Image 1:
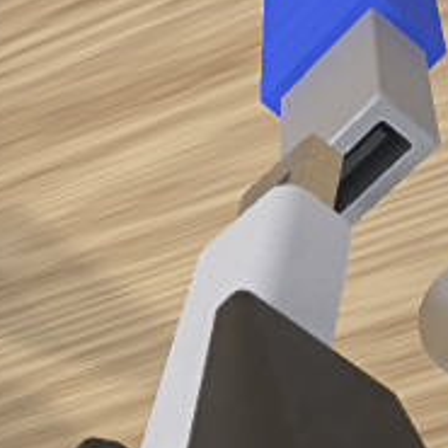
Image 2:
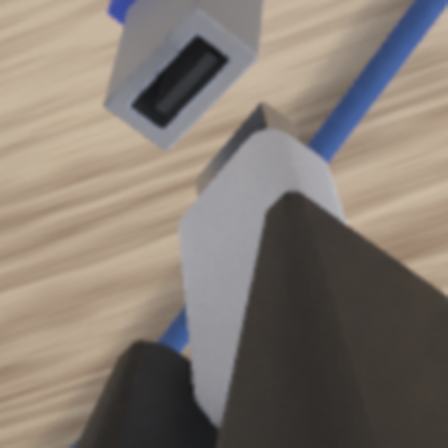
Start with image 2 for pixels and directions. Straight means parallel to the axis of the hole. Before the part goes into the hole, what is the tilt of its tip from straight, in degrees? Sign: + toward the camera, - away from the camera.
-8°
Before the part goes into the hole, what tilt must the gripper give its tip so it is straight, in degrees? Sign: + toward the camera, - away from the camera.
+8°
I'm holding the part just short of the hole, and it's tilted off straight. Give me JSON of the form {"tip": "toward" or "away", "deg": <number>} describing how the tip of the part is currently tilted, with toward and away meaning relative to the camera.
{"tip": "away", "deg": 8}
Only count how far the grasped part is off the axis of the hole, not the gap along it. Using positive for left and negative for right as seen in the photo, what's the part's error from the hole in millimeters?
-8 mm
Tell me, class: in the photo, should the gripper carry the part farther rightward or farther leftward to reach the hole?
It should carry it farther leftward.
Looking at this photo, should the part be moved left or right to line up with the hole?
It should be moved left.
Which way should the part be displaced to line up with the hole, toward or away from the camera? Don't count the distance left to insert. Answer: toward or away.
toward
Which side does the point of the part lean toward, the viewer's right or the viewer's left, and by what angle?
The viewer's left, 7°
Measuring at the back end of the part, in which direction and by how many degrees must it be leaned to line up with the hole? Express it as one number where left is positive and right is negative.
+7°
